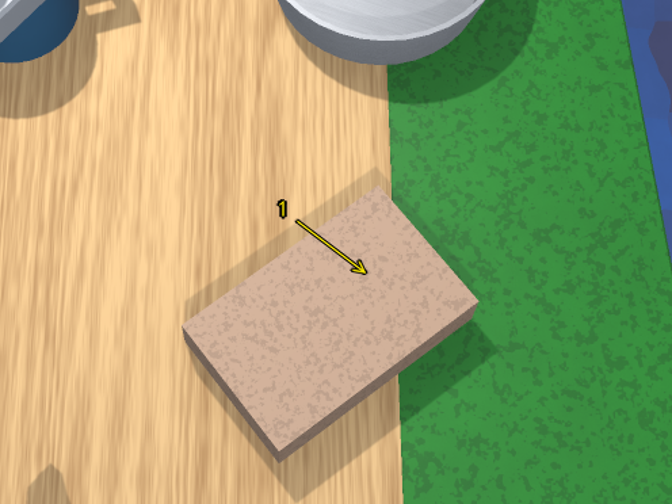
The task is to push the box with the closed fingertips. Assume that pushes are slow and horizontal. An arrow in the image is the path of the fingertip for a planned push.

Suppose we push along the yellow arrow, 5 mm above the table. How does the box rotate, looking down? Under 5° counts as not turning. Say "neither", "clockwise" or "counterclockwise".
clockwise
